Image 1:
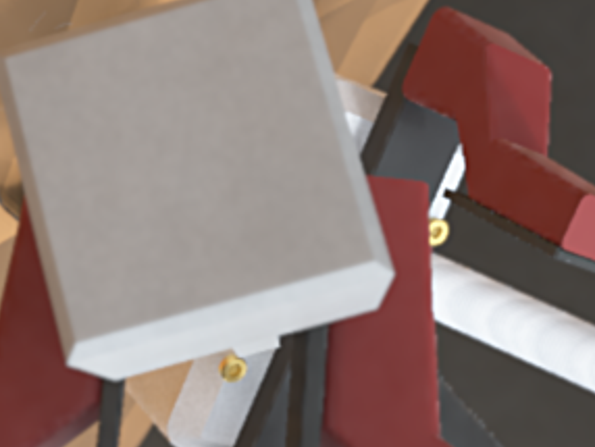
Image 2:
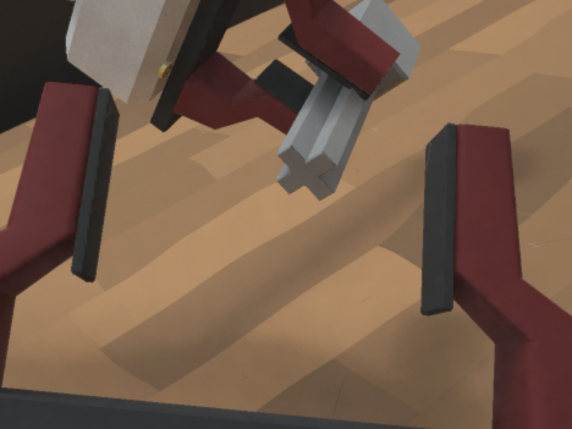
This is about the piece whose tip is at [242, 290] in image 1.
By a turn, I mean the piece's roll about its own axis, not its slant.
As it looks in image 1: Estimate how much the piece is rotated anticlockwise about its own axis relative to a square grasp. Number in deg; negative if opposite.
21
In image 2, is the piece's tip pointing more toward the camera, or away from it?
toward
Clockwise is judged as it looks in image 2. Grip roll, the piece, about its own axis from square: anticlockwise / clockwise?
clockwise
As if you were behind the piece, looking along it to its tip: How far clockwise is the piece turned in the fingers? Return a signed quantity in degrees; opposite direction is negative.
-21
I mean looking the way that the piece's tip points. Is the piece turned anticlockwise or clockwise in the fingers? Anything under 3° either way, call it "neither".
anticlockwise
